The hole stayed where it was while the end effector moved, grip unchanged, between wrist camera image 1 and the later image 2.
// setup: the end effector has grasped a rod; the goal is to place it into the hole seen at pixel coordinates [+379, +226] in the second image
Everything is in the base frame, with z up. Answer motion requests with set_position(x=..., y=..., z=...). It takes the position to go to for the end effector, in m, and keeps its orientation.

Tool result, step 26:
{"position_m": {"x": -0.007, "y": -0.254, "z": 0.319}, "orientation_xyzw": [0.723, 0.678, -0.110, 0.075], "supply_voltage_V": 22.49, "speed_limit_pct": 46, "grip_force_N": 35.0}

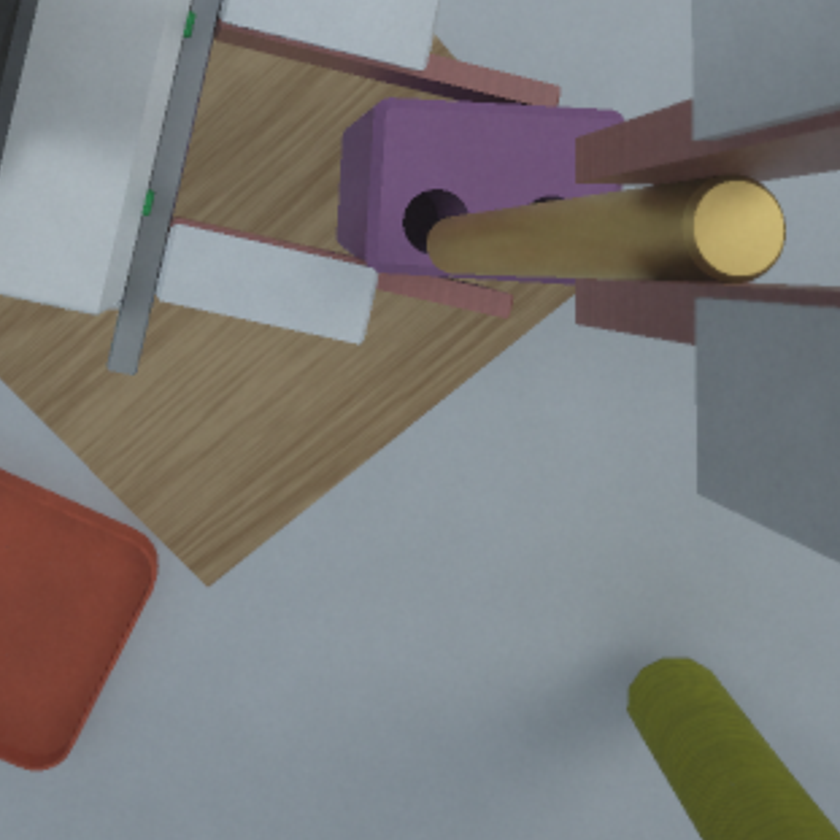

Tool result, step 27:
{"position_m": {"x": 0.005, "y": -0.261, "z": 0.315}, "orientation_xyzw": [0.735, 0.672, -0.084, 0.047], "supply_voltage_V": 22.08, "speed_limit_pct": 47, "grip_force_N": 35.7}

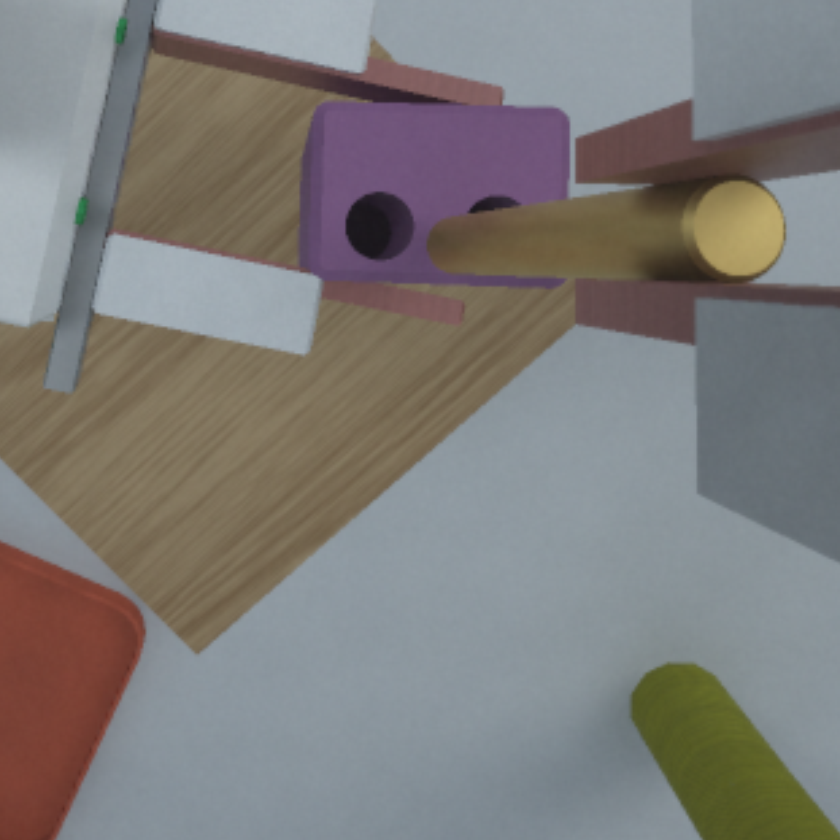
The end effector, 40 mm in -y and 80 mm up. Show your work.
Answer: Now at {"x": 0.005, "y": -0.261, "z": 0.315}
Move by {"x": 0.000, "y": -0.040, "z": 0.080}
x: 0.005 + 0.000 = 0.005
y: -0.261 - 0.040 = -0.301
z: 0.315 + 0.080 = 0.395
Answer: set_position(x=0.005, y=-0.301, z=0.395)

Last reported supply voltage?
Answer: 22.08 V
